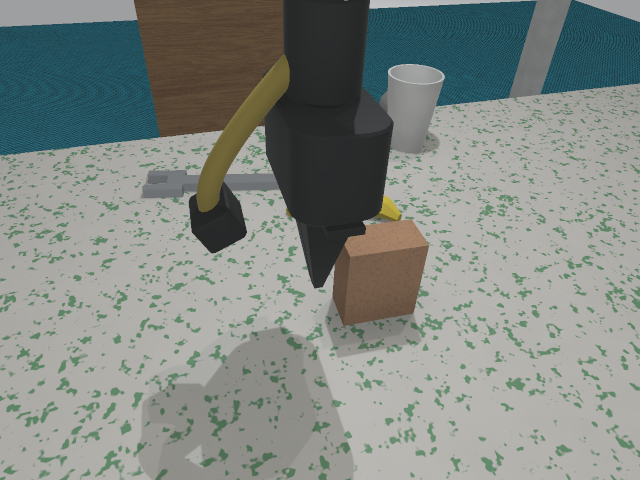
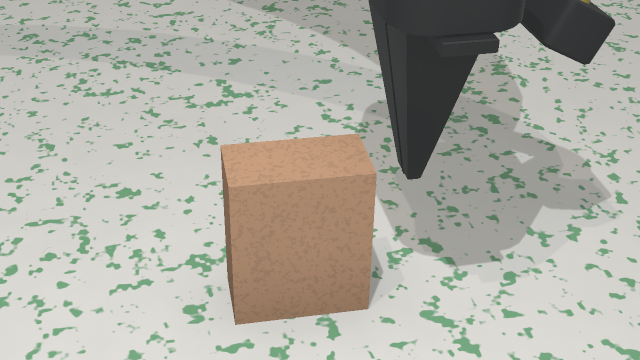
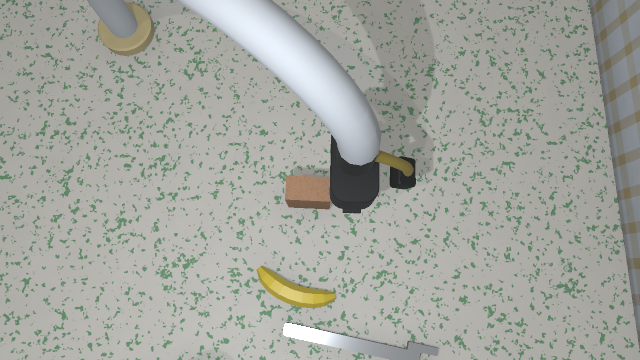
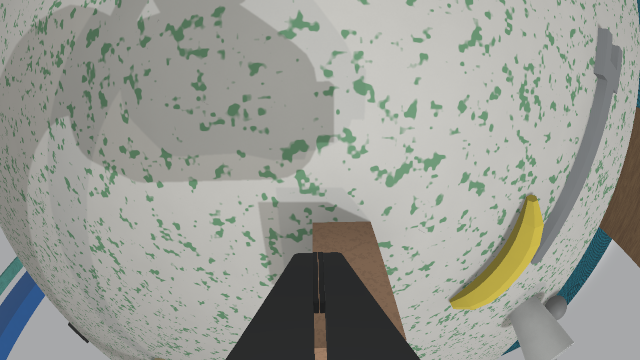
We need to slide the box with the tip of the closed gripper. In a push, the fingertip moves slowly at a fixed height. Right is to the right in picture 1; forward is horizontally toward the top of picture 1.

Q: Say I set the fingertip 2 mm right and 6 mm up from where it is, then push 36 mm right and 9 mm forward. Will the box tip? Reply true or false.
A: false
